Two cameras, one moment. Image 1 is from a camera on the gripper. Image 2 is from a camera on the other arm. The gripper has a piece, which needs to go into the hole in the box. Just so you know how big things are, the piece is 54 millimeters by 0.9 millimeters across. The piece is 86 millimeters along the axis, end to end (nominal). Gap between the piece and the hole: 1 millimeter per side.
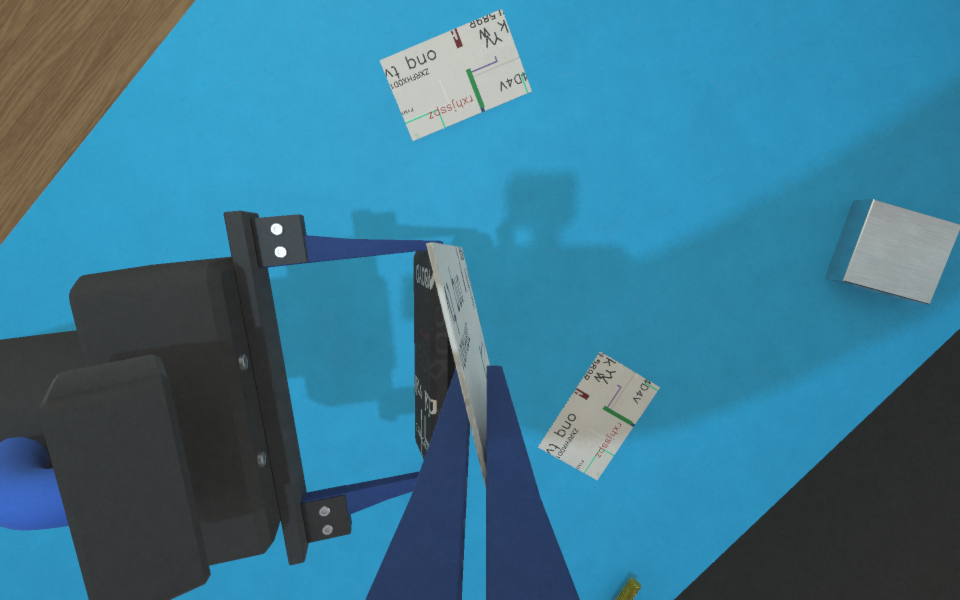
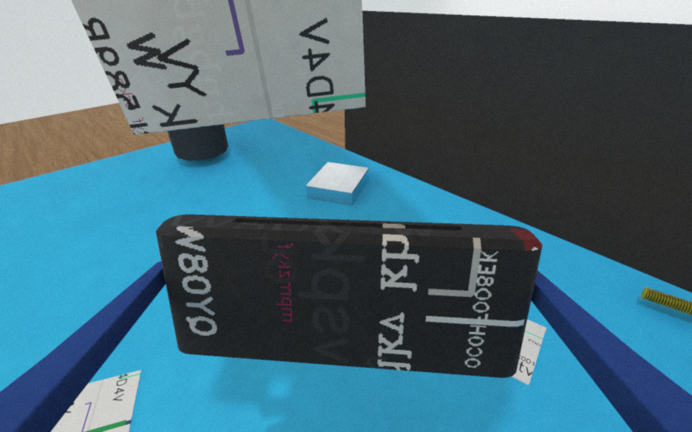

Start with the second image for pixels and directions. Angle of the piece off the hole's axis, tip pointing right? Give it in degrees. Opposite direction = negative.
6
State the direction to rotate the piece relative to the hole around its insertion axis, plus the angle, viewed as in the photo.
clockwise, 13°
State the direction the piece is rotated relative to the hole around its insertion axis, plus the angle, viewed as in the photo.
counterclockwise, 13°
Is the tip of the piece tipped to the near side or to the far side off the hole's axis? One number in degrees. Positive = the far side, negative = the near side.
18
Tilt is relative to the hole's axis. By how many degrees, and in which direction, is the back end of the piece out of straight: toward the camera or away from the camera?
18°, toward the camera
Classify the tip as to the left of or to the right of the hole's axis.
left
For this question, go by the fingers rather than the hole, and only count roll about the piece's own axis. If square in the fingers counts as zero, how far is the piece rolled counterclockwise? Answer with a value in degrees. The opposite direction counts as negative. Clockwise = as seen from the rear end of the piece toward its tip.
13
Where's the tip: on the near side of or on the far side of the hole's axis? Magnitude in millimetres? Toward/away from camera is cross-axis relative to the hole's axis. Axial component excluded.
far side, 8 mm
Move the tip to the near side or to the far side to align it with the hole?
near side
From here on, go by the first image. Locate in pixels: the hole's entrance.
(451, 375)
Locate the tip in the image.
(480, 329)
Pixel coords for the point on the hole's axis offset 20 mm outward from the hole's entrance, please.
(466, 392)
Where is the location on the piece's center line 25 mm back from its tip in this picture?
(479, 344)
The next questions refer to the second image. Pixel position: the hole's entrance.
(344, 224)
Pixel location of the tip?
(252, 120)
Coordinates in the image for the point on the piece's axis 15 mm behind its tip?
(236, 51)
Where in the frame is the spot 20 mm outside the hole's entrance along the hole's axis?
(344, 140)
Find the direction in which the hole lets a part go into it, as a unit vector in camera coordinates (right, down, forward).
[0.00, 0.94, 0.33]
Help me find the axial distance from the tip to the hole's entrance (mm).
24 mm
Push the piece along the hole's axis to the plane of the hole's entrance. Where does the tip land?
(260, 216)
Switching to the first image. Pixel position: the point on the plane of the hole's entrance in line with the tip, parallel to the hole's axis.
(460, 316)
